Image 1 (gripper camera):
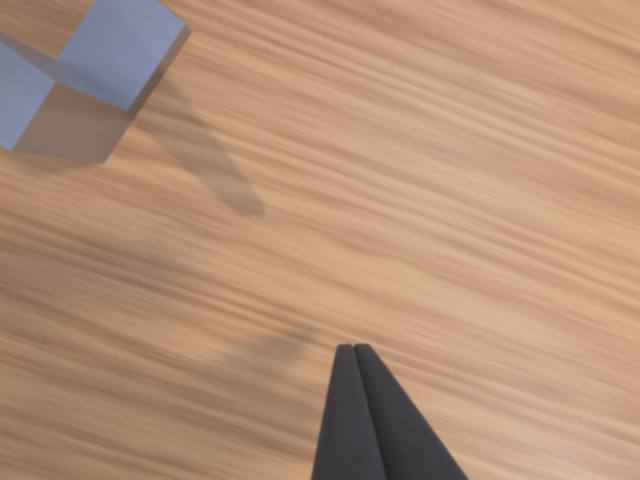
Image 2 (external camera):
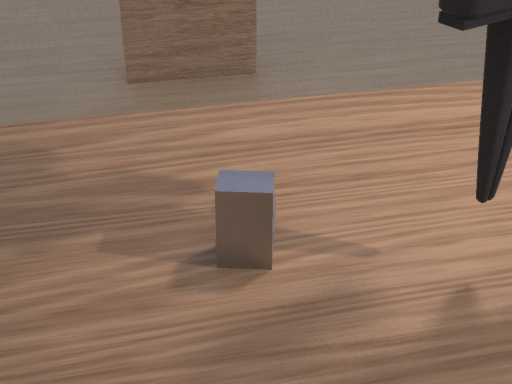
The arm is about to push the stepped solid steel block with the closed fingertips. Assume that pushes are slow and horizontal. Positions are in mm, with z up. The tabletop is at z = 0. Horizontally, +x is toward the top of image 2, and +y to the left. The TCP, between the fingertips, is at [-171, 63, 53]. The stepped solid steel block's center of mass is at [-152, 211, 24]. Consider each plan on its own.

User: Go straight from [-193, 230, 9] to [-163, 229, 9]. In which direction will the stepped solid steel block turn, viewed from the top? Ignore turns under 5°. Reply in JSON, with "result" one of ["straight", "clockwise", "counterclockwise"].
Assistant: {"result": "clockwise"}

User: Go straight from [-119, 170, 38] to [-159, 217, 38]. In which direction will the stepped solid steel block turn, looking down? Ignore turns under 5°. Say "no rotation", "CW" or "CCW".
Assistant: CW

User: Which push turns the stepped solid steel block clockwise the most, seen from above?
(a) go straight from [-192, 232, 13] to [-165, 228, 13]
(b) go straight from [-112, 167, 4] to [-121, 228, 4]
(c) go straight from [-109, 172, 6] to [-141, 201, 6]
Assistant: (a)

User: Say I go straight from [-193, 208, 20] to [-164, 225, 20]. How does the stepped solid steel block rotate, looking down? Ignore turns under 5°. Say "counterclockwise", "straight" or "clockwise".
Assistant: clockwise

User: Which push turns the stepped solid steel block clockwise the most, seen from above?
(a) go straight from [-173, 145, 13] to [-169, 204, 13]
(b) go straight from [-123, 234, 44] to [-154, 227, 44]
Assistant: (a)
